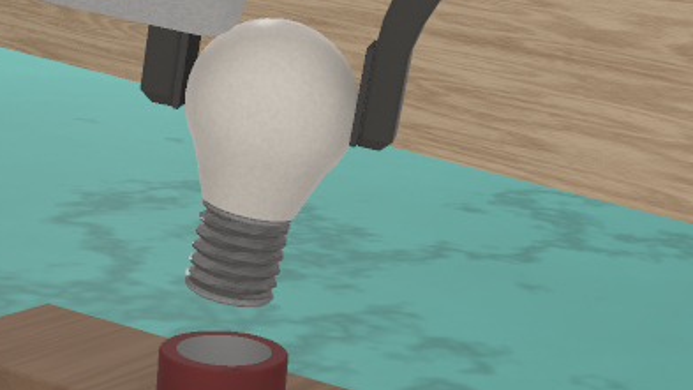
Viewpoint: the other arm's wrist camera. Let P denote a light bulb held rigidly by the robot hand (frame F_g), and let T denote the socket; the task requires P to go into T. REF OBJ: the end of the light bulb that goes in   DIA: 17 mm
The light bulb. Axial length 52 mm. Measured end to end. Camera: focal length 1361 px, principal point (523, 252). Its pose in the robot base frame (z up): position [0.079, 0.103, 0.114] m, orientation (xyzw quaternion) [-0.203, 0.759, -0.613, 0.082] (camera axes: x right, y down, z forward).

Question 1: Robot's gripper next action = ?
Swing the light bulb's rear end 8.5 degrees left, pivoting on its bottom. Then guide it straight in.

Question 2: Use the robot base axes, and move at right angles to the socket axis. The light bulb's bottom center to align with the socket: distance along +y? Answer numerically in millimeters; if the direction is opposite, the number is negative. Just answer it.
+0.1

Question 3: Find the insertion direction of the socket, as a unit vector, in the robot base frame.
[0.00, 0.00, -1.00]

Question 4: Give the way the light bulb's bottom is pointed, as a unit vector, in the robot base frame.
[0.14, 0.06, -0.99]
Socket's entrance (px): (224, 349)
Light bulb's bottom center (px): (228, 291)
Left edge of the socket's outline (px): (176, 347)
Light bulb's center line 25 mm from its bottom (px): (258, 164)
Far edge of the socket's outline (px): (225, 335)
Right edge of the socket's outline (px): (271, 352)
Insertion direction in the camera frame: [-0.12, 0.96, 0.23]
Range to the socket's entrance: 26.3 cm
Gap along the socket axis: 11.4 mm
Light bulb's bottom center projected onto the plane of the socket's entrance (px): (223, 349)
